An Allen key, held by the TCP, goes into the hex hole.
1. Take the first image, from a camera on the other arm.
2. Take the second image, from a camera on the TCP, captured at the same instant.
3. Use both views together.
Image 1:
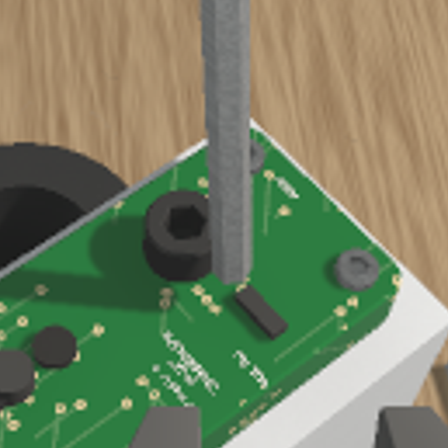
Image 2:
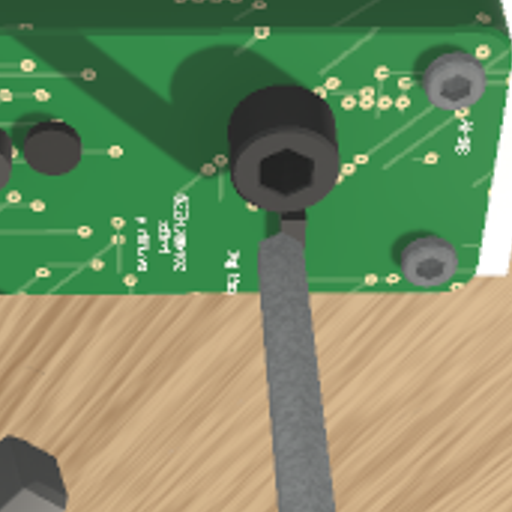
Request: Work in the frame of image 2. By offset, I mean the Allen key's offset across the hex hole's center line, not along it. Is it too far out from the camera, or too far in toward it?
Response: Too far out from the camera, 9.5 mm.
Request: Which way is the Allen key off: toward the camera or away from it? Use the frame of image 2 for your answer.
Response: Away from the camera, 9.5 mm.
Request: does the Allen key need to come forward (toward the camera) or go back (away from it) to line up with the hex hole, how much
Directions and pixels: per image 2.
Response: forward, 9.5 mm
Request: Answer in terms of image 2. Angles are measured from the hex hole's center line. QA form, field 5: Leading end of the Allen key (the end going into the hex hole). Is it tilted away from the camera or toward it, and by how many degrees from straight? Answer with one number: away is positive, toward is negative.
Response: 8°
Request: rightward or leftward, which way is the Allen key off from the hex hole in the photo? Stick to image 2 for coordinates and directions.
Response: leftward
